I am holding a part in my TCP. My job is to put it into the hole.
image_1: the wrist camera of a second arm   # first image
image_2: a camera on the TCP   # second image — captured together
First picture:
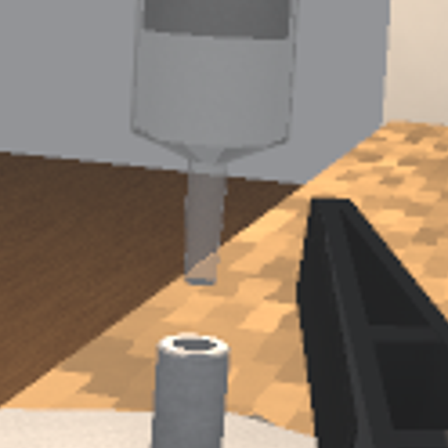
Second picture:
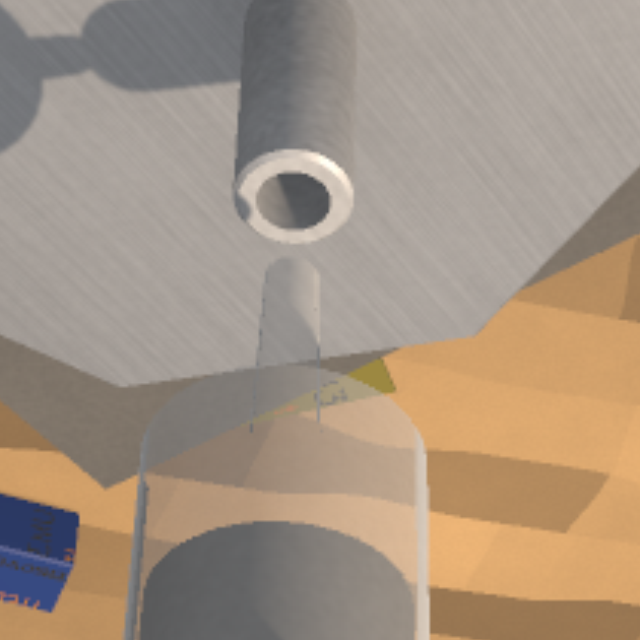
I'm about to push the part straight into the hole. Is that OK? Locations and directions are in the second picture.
Yes. It's lined up and straight, so slide it straight in.
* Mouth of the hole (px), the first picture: (194, 344)
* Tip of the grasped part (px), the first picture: (199, 282)
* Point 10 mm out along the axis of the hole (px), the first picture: (200, 260)
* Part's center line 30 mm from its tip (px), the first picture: (216, 19)
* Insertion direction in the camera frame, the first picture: [-0.04, 0.98, 0.20]
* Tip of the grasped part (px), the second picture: (291, 276)
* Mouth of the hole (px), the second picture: (293, 201)
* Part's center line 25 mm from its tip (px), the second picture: (280, 562)
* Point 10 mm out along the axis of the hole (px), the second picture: (289, 301)
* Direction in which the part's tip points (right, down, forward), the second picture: [0.01, -0.82, 0.58]
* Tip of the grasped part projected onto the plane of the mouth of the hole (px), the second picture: (294, 203)
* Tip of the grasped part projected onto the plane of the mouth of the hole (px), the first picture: (195, 344)
